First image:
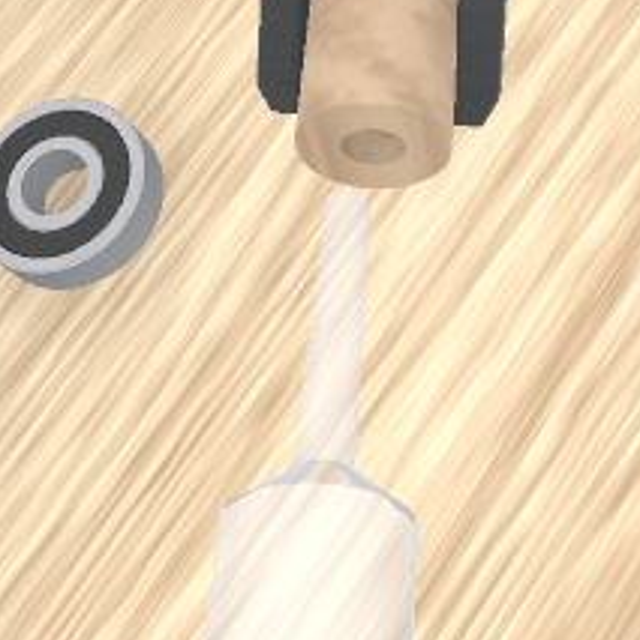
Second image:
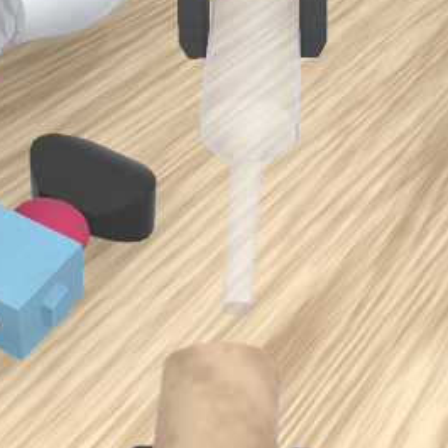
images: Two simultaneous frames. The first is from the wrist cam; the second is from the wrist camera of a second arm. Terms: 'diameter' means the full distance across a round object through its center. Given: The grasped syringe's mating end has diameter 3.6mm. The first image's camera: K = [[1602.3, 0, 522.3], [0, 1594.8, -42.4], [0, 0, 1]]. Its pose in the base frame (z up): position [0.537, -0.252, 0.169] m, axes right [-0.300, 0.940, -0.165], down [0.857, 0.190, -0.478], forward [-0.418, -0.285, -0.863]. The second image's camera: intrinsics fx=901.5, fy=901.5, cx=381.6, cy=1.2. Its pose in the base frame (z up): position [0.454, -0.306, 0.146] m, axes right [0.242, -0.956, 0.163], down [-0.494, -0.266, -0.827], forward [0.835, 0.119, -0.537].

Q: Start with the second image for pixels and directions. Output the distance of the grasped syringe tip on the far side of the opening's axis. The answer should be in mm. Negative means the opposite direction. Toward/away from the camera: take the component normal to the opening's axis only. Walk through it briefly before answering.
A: The second image: leading end at (236, 308), opening at (222, 367)
The first image: leading end at (348, 201), opening at (373, 147)
Let g be the gap along the axis, d the offset away from the second image's camera, and s the offset to the right in the second image
s ≈ 1.0 mm
In the second image it looks 5.4 mm out along the axis: 0.92 g - 0.4 d = 5.4
In the first image it looks 3.7 mm out along the axis: 0.84 g + 0.52 d + 0.14 s = 3.7
Solving: g = 5.2 mm, d = -1.5 mm
=> -1.5
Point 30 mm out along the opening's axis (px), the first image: (338, 585)
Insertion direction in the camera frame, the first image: [0.01, -0.77, 0.64]
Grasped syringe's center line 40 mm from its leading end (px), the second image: (256, 18)
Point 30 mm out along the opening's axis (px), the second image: (240, 118)
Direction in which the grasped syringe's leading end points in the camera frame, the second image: [0.05, 0.70, -0.71]
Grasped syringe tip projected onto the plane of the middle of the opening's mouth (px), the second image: (233, 360)
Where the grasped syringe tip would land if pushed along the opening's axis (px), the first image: (354, 135)
